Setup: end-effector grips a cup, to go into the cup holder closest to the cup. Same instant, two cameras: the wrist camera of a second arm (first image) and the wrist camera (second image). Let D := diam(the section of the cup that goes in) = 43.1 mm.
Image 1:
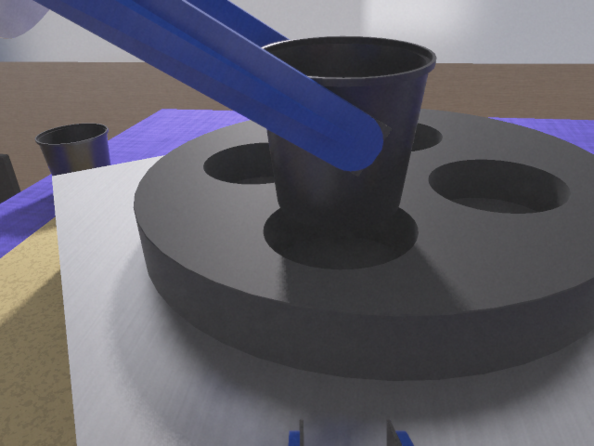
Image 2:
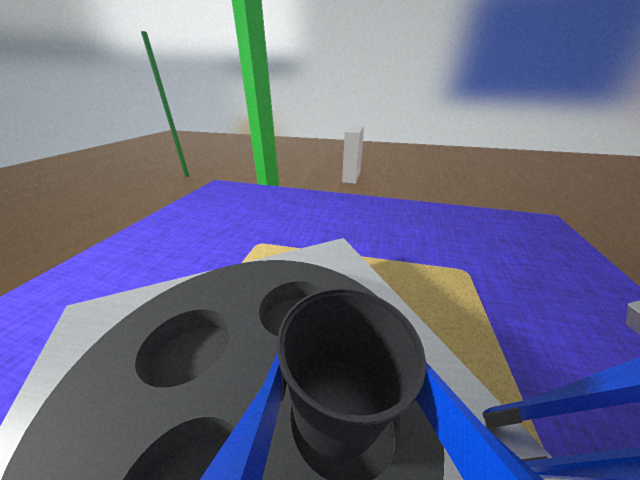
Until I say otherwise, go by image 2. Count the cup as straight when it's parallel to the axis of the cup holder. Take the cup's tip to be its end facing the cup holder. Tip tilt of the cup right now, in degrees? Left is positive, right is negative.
+3.2°
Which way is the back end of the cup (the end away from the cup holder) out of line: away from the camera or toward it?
Away from the camera
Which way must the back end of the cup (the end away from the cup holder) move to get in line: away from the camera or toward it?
Toward it
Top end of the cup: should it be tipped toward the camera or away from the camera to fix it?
toward
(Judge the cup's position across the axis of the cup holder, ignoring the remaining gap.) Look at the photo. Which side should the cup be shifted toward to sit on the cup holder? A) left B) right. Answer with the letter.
B
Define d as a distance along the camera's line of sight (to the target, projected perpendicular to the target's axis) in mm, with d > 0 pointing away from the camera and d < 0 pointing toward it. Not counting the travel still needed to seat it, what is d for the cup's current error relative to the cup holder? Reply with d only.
-0.8
